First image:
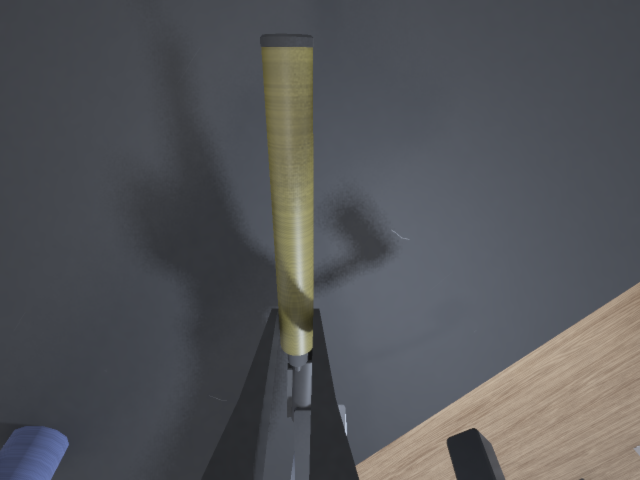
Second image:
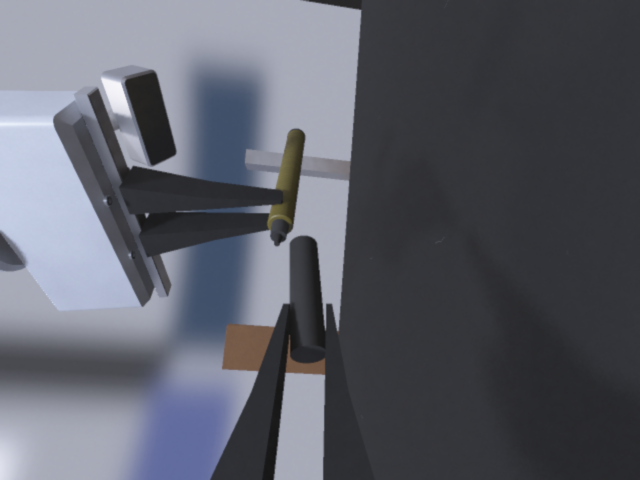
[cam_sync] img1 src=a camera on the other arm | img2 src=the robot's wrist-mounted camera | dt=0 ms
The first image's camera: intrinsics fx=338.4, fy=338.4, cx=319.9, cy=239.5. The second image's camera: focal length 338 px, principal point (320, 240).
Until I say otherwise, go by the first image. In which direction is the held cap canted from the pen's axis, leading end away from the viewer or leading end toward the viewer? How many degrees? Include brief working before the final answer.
Leading end at (306, 351)
30 mm back along its center line: (304, 388)
If it were straight, that would be at (307, 393)
The difference has a component of 5.0 px away from the viewer
At about 1.7 px/mm, that's 5.0 / 1.7 = 2.9 mm
Its rear end leans asin(2.9 / 30) = 6° that way, so its leading end points toward the viewer
Final answer: 6° toward

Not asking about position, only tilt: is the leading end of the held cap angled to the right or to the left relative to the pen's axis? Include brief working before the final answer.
Leading end at (306, 351)
30 mm back along its center line: (304, 388)
If it were straight, that would be at (307, 393)
The difference has a component of 2.8 px to the left
At about 1.96 px/mm, that's 2.8 / 1.96 = 1.4 mm
Its rear end leans asin(1.4 / 30) = 3° that way, so its leading end points to the right
Final answer: Right

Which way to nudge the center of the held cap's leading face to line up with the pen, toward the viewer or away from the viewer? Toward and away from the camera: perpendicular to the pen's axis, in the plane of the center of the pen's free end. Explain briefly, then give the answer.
The first image: leading end at (306, 351), pen at (298, 368)
The second image: leading end at (303, 245), pen at (276, 244)
Let g be the gap along the axis, d the offset away from the first image's camera, and s the offset to the right in the first image
s ≈ 4.0 mm
In the first image it looks -7.5 mm out along the axis: 0.66 g - 0.76 d + 0.01 s = -7.5
In the second image it looks 12.2 mm across the axis (right is positive): 0.99 d - 0.12 s = 12.2
Solving: g = 3.3 mm, d = 12.8 mm
Final answer: Toward

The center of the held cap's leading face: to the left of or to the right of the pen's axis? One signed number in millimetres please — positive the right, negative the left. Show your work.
Leading end at (306, 351), pen at (298, 368)
Gap along the axis ≈ 3.2 mm
Pushed straight on, it lands at (306, 346)
Its miss has a component of 9.0 px to the right
Scale that way ≈ 2.26 px/mm
Offset = 9.0 / 2.26 = 4.0 mm
Final answer: +4.0

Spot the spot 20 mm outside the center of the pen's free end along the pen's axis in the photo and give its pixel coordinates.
(299, 399)

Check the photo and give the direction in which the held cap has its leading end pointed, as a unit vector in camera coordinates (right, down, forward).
[0.06, -0.83, -0.56]

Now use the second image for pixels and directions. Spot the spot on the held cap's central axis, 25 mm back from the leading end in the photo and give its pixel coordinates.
(305, 287)

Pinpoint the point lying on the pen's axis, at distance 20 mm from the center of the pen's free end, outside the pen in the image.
(271, 274)

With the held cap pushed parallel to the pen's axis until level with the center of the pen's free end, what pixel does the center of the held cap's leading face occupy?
(303, 240)

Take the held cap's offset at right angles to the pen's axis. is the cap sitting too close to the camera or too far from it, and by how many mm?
too close to the camera, 4.8 mm

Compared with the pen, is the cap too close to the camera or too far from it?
Too close
